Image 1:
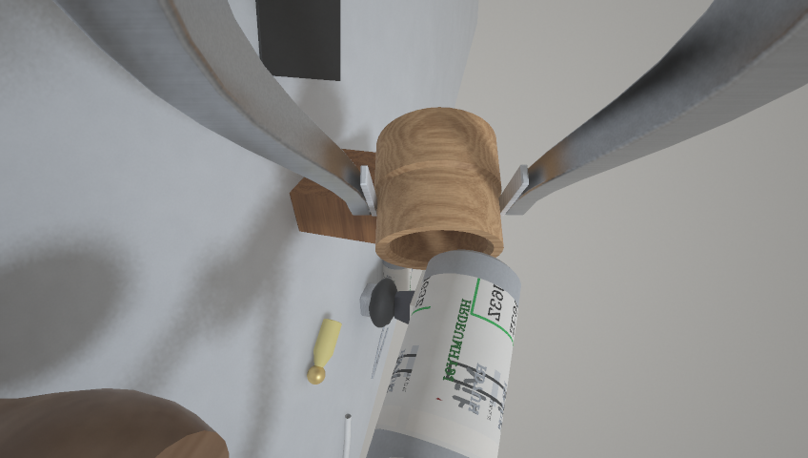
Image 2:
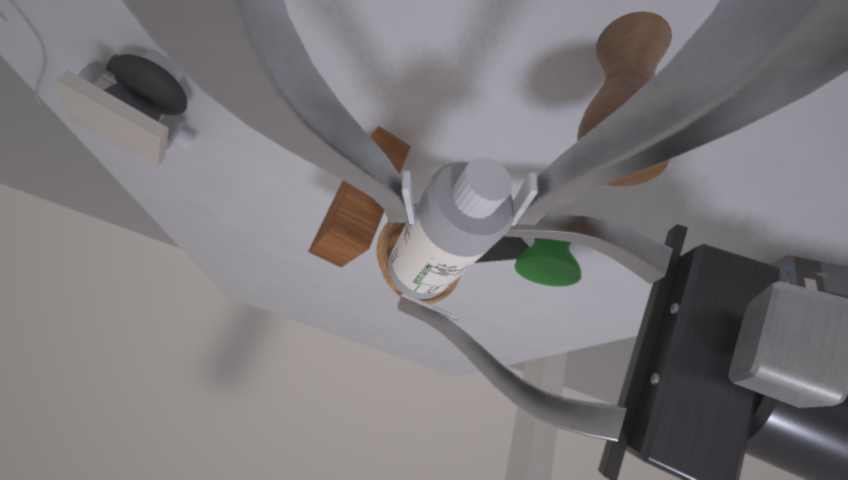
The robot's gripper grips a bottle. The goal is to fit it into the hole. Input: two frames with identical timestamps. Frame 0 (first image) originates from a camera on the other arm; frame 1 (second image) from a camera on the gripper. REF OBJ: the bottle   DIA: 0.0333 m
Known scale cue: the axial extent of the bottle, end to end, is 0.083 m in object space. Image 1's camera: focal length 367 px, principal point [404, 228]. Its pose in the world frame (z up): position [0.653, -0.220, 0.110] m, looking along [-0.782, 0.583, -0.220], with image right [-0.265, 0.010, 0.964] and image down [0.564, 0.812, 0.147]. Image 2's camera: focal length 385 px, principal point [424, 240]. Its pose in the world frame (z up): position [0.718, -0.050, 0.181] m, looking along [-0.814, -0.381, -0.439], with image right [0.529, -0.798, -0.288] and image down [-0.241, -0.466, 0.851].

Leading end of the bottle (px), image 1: [473, 274]
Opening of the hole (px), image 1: [438, 251]
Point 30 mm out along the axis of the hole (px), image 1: [440, 332]
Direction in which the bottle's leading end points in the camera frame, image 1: [0.30, -0.77, 0.56]
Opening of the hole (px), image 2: [420, 248]
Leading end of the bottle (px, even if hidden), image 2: [419, 268]
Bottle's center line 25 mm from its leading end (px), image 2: [434, 249]
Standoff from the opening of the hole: 10 mm
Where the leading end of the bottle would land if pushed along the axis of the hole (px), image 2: [420, 272]
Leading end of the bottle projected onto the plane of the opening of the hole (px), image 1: [471, 247]
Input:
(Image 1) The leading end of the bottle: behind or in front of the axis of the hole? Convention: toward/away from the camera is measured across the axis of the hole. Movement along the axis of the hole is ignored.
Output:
In front
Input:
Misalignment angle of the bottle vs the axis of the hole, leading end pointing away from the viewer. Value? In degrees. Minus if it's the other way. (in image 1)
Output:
15
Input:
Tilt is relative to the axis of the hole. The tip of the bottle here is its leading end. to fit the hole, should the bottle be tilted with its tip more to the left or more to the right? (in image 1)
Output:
left
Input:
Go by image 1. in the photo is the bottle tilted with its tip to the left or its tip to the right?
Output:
right
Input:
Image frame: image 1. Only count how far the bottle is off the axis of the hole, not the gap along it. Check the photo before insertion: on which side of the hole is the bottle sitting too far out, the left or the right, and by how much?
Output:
The right, 12 mm
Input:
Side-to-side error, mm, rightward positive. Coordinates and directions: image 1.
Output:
12 mm
